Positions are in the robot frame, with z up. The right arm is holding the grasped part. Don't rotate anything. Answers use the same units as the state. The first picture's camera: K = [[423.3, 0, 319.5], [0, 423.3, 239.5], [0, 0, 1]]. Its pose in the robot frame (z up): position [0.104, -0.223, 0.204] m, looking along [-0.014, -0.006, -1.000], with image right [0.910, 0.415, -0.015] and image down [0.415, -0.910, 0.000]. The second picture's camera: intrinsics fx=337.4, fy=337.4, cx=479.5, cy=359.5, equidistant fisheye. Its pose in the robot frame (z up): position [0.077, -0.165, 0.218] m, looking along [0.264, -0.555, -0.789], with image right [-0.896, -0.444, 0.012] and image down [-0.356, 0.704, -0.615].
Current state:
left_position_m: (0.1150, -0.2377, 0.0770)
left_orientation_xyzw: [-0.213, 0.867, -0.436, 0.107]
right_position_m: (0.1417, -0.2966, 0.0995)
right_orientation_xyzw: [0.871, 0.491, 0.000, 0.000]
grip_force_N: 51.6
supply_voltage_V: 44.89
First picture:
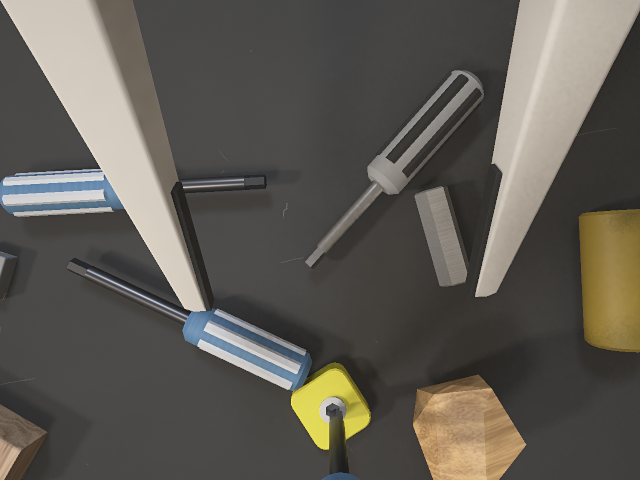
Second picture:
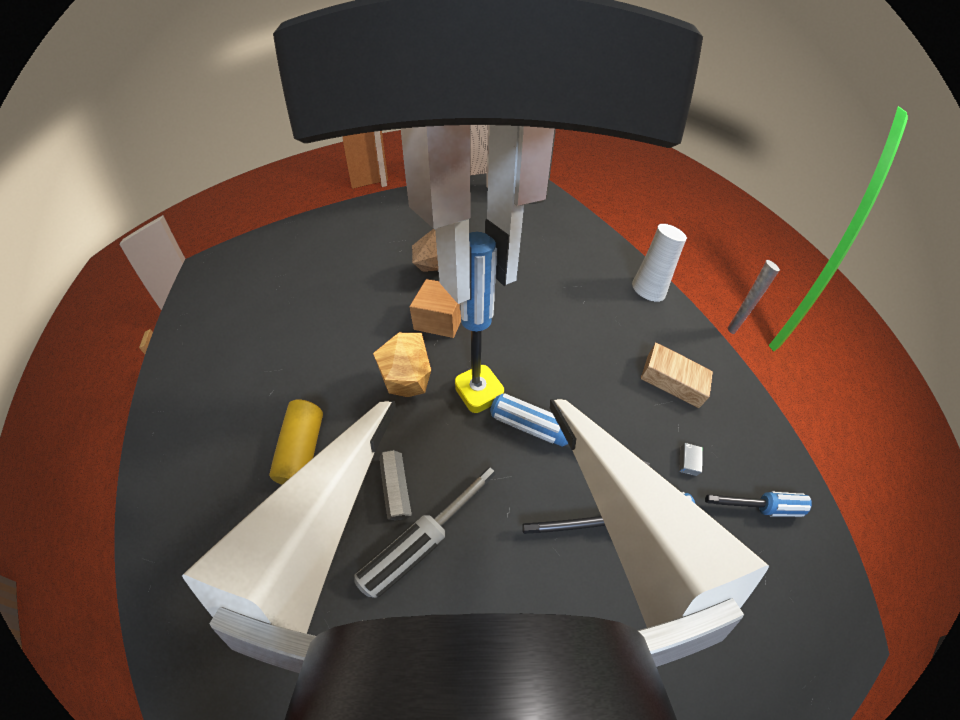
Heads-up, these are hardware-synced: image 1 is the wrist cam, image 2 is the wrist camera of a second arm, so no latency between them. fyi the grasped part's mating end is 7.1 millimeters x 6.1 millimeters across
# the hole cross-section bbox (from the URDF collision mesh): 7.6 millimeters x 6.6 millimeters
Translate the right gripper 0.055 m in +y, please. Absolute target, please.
(0.1417, -0.2416, 0.0995)

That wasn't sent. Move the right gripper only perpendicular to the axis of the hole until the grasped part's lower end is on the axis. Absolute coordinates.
(0.1394, -0.2954, 0.0995)
